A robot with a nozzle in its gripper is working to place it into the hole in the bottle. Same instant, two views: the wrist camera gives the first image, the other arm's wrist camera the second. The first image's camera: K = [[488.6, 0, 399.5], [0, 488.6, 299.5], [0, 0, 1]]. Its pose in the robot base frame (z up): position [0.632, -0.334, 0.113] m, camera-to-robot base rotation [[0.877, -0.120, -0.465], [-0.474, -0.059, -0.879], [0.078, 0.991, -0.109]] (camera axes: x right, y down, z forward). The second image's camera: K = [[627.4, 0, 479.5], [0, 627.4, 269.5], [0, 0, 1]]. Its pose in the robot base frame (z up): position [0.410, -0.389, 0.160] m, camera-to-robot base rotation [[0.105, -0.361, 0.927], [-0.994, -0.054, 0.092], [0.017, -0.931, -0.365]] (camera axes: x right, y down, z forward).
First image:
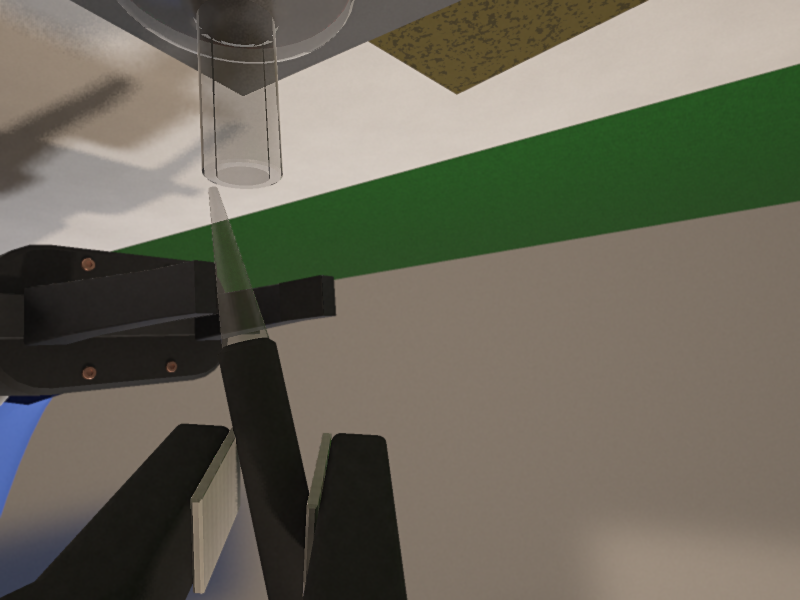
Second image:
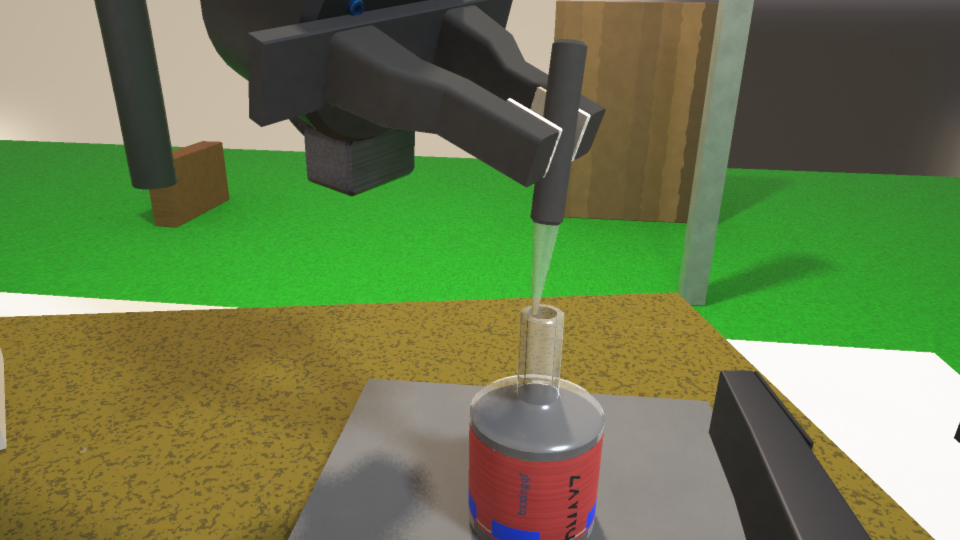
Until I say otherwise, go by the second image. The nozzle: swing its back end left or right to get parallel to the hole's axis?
Left

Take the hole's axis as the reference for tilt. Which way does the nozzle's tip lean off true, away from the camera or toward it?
Toward

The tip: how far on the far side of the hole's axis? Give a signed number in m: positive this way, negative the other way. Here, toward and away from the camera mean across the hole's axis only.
-0.0046

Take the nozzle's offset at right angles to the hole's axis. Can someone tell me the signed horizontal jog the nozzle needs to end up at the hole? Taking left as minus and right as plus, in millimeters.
+2.3 mm

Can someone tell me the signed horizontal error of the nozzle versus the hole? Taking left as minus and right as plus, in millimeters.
-2.3 mm
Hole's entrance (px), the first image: (243, 176)
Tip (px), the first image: (212, 188)
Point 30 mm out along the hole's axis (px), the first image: (251, 360)
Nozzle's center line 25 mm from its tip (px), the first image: (244, 336)
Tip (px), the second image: (534, 314)
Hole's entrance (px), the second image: (542, 312)
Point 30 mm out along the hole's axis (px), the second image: (548, 212)
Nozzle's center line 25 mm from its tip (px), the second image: (545, 226)
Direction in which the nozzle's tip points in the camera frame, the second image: [-0.11, 0.97, 0.23]
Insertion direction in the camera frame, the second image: [-0.02, 0.93, 0.36]
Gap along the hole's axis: 0.0016 m
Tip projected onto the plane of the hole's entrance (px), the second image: (533, 319)
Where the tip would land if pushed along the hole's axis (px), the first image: (212, 179)

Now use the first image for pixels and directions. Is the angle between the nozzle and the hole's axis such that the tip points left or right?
Left
